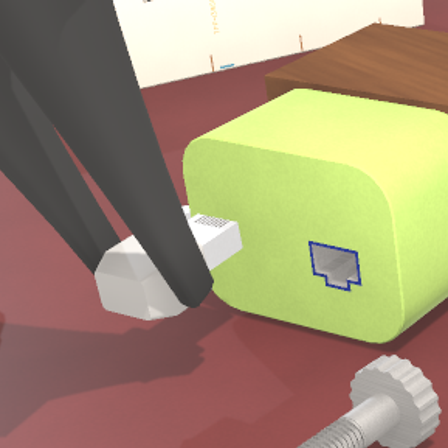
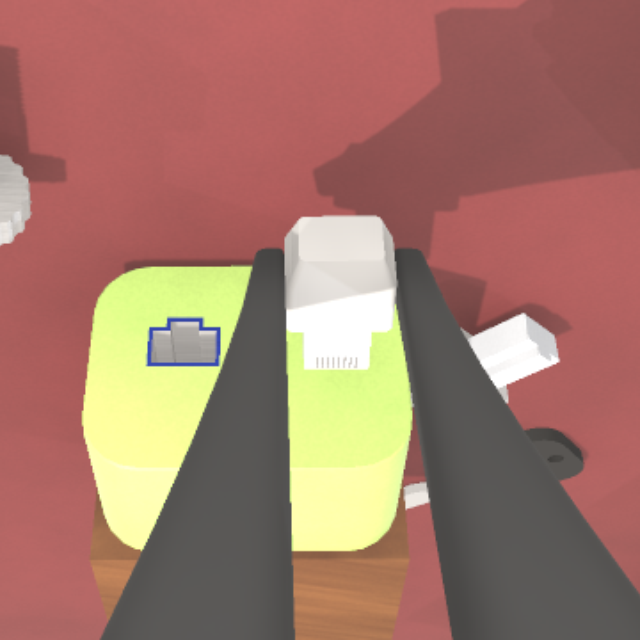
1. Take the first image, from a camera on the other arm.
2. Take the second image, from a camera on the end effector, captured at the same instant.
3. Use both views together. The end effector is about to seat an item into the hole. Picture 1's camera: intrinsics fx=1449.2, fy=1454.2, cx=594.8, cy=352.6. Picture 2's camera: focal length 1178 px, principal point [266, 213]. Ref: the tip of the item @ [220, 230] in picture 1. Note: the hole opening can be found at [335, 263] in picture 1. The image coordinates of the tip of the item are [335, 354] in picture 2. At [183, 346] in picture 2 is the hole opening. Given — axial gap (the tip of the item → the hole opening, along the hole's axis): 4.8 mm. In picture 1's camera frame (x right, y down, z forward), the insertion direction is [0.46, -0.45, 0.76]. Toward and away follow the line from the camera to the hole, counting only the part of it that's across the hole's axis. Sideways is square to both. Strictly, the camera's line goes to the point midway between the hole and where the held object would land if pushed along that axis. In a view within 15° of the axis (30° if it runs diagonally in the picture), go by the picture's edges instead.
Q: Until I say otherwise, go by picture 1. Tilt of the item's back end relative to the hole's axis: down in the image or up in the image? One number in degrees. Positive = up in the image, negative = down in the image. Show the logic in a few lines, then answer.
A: Leading end at [220, 230]
30 mm back along its center line: [130, 290]
If it were straight, that would be at [128, 284]
The difference has a component of 6.1 px down in the image
At about 4.79 px/mm, that's 6.1 / 4.79 = 1.3 mm
Its back end leans asin(1.3 / 30) = 2° that way, so its leading end points up in the image
So: -2
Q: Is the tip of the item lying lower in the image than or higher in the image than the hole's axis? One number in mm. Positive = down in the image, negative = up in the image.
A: -19.8
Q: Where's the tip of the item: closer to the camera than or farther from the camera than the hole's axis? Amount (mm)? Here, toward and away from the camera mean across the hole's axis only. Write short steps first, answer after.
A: Picture 1: leading end at [220, 230], hole at [335, 263]
Picture 2: leading end at [335, 354], hole at [183, 346]
Let g be the gap along the axis, d the offset away from picture 1's camera, and s the offset downward in picture 1
s ≈ -19.8 mm
In picture 1 it looks 17.1 mm out along the axis: 0.72 g + 0.69 d + 0.03 s = 17.1
In picture 2 it looks 27.2 mm across the axis (right is positive): 0.89 d - 0.45 s = 27.2
Solving: g = 4.9 mm, d = 20.6 mm
So: Farther, 20.6 mm
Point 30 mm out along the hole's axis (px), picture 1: [249, 321]
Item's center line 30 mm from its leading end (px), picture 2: [340, 248]
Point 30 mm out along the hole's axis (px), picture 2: [173, 249]
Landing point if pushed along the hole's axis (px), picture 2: [334, 368]
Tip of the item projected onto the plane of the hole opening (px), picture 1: [234, 222]
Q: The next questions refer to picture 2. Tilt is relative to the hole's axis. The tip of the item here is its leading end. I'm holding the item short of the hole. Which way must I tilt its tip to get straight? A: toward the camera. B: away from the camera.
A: B
